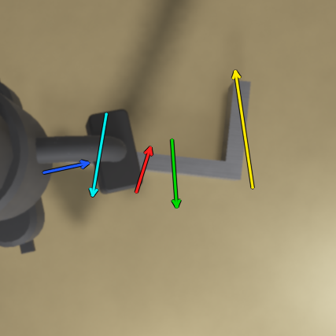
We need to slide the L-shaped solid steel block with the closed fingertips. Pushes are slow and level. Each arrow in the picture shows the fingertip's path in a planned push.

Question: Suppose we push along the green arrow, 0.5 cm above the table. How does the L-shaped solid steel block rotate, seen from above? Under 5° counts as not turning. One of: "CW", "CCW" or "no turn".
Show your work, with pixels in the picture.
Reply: The push goes from (172, 139) to (176, 206).
In the picture, it goes mostly down.
The center of mass is at (172, 150).
The push's line passes through the center of mass.
Pushing down, through the center of mass, slides it with almost no turn.
Answer: no turn
